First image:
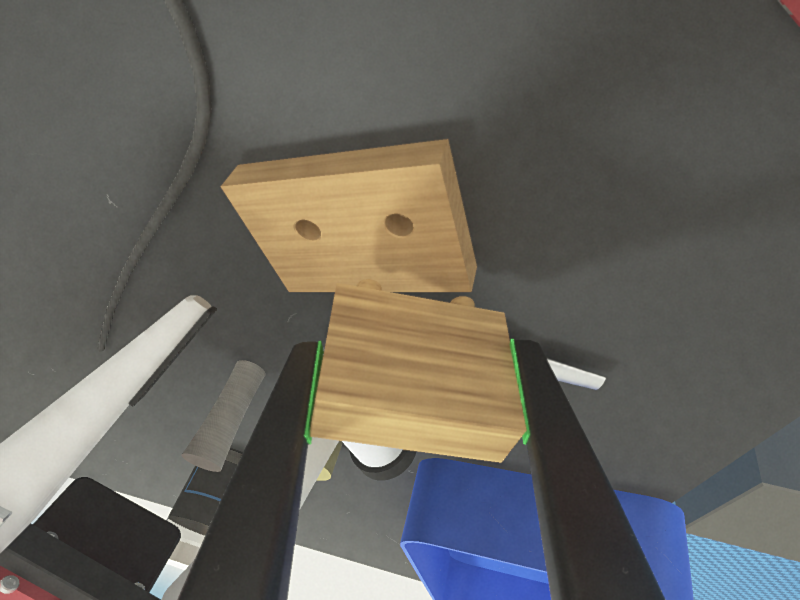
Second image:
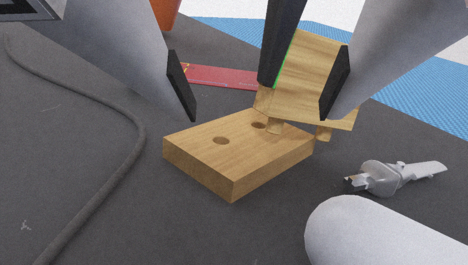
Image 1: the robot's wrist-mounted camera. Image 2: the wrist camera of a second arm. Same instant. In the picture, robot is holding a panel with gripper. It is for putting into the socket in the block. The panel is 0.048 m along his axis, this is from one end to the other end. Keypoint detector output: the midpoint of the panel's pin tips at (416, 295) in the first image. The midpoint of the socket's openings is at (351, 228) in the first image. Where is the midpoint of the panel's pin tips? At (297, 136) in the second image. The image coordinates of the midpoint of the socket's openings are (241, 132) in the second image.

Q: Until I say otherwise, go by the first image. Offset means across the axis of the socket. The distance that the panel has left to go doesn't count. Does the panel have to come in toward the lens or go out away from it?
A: in
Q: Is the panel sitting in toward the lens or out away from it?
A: out
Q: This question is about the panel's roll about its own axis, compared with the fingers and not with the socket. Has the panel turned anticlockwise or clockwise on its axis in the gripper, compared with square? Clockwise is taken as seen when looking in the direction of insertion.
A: Clockwise
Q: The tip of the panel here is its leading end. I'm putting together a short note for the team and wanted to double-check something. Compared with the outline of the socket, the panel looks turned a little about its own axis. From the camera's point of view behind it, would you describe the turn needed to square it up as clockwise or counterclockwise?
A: Counterclockwise
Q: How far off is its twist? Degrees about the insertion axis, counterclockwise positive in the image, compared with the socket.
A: -28.0
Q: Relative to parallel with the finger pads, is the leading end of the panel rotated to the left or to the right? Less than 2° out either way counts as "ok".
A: ok
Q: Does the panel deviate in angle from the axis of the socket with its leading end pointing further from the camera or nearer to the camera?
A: Further
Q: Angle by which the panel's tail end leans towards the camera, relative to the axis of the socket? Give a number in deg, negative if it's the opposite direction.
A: 10.3
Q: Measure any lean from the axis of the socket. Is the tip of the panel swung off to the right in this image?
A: No.
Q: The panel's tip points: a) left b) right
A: a
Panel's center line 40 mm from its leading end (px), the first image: (415, 406)
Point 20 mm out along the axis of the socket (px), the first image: (327, 278)
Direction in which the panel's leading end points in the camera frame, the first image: [0.03, -0.69, 0.72]
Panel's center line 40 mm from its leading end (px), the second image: (322, 56)
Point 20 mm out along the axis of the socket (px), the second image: (246, 95)
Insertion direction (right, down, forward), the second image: [-0.12, 0.89, 0.45]
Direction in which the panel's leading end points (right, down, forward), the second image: [-0.24, 0.94, 0.23]
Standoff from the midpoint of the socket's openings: 3.9 mm
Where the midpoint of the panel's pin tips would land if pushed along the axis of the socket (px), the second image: (296, 143)
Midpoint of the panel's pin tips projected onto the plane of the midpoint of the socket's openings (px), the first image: (418, 286)
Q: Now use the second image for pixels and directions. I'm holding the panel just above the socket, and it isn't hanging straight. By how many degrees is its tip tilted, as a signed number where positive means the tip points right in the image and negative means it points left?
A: -5.1°
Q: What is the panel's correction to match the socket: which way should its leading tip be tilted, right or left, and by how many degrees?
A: Right, 5.1 degrees
